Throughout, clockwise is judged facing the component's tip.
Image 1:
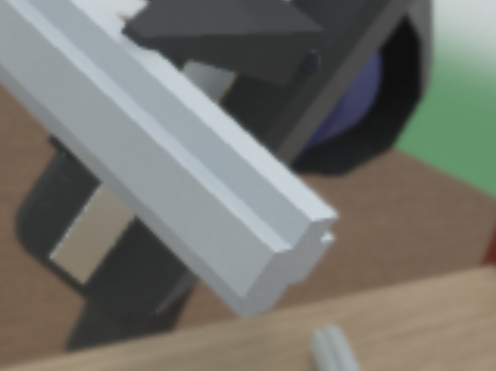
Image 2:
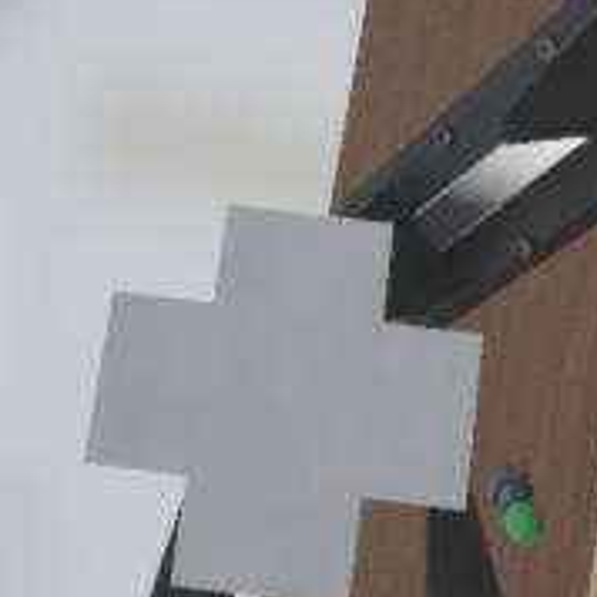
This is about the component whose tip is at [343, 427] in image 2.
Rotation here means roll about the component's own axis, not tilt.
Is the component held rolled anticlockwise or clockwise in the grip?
Anticlockwise
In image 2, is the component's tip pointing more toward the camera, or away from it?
Away
